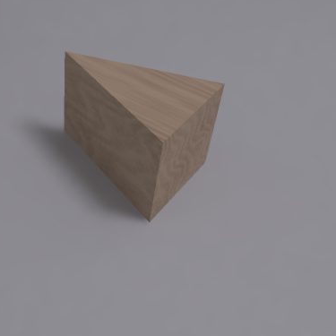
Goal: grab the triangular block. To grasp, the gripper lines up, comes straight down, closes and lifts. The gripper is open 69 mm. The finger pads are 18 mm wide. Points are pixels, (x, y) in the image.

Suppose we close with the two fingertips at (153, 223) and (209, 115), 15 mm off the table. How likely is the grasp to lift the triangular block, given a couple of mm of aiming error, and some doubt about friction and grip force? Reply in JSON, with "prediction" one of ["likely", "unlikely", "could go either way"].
{"prediction": "likely"}
